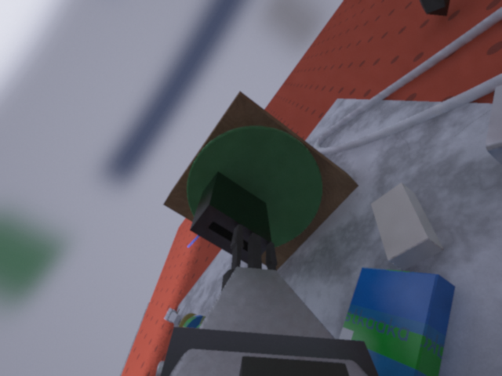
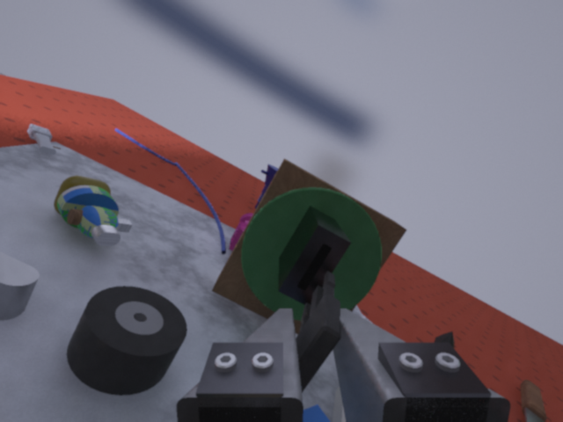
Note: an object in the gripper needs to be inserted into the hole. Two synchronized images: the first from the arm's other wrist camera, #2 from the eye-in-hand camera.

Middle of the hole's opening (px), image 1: (231, 237)
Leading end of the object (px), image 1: (254, 236)
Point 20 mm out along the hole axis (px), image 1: (229, 262)
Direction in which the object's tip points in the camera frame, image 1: [0.01, -0.55, 0.83]
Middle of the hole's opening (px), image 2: (314, 267)
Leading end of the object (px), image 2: (319, 291)
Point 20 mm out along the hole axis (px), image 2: (318, 285)
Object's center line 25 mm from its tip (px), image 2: (316, 318)
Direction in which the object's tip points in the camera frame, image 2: [0.17, -0.21, 0.96]
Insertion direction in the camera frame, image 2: [0.00, -0.21, 0.98]
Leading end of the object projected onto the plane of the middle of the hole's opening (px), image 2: (318, 289)
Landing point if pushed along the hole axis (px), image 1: (254, 235)
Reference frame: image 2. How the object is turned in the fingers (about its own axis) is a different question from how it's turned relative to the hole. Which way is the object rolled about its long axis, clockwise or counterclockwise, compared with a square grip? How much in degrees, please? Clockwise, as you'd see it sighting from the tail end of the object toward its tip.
28.7 degrees clockwise
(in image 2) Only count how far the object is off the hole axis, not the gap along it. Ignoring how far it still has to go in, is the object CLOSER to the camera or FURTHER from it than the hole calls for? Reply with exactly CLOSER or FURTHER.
FURTHER
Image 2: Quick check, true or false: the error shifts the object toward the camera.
False
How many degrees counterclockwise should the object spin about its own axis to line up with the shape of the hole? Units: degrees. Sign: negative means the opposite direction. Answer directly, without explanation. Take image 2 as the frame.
-0.7
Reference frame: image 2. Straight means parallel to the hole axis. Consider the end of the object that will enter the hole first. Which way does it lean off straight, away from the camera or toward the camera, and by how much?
Away from the camera, 2.6°
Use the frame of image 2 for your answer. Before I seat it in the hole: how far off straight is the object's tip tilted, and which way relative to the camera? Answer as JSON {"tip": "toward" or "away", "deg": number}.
{"tip": "away", "deg": 2.6}
